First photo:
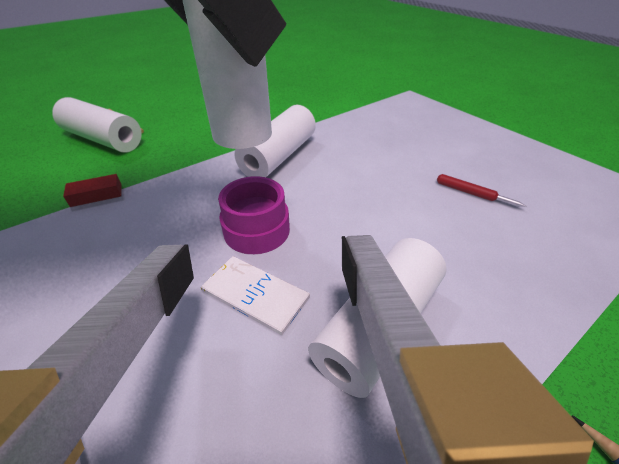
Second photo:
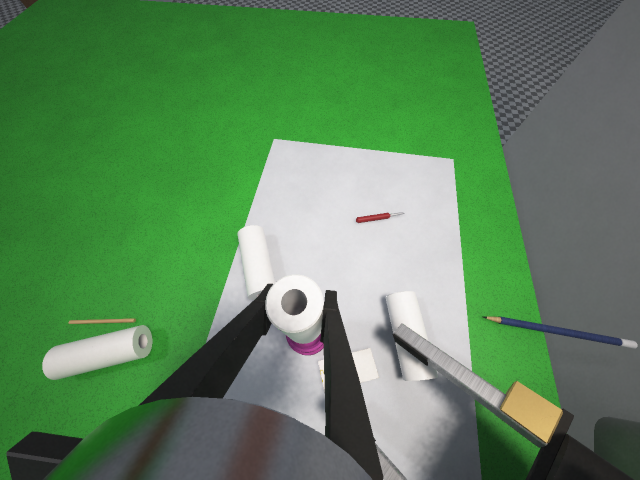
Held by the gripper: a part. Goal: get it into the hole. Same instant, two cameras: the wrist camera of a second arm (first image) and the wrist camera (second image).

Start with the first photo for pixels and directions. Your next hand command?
It's lined up and straight, so push it straight in.
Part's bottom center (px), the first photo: (242, 133)
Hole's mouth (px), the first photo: (251, 194)
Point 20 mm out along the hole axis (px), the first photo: (247, 166)
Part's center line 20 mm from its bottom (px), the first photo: (236, 96)
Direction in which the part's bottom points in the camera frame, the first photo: [0.00, 0.72, 0.70]
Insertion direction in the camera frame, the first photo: [0.00, 0.72, 0.70]
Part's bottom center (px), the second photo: (303, 323)
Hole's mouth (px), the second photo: (306, 329)
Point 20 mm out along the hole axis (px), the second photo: (305, 326)
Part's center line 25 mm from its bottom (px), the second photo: (301, 318)
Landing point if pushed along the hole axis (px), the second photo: (306, 329)
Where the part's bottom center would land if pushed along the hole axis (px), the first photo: (251, 194)
